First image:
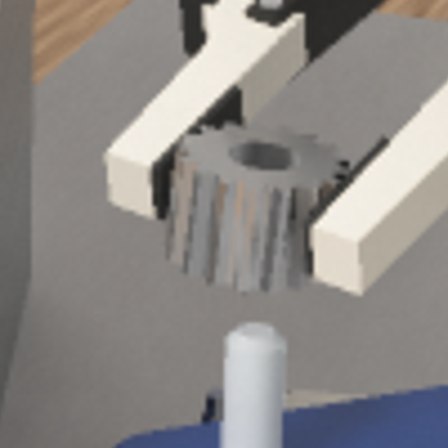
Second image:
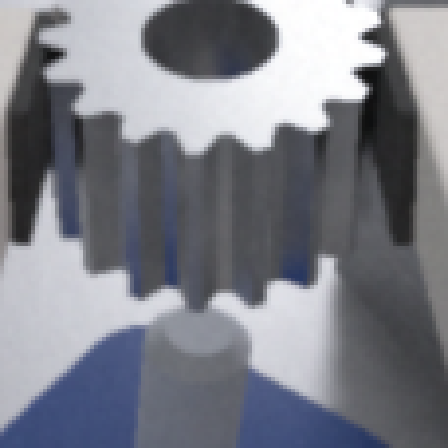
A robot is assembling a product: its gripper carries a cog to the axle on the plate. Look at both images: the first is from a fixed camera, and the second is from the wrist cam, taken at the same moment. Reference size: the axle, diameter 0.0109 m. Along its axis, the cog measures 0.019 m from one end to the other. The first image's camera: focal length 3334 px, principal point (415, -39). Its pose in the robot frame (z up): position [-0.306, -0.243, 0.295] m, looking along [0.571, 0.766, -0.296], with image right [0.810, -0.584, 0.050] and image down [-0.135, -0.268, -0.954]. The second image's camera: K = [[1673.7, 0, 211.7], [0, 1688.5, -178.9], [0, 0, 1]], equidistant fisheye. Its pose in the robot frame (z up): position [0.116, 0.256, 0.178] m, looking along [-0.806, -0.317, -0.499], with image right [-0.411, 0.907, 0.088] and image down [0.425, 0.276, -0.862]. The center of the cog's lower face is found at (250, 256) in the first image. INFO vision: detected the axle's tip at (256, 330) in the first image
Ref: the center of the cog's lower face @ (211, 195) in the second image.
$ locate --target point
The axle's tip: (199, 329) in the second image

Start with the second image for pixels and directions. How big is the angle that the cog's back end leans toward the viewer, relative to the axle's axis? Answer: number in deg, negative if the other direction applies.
1.3

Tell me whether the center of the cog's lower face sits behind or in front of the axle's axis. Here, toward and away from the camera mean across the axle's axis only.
behind
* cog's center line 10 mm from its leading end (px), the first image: (257, 205)
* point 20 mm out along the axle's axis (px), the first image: (260, 227)
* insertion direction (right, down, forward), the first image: [-0.05, 0.95, 0.30]
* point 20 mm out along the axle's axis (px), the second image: (217, 185)
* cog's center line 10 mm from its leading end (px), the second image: (211, 116)
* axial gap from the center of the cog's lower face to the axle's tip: 1.56 cm
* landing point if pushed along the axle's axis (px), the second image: (197, 305)
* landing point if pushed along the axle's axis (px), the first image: (247, 337)
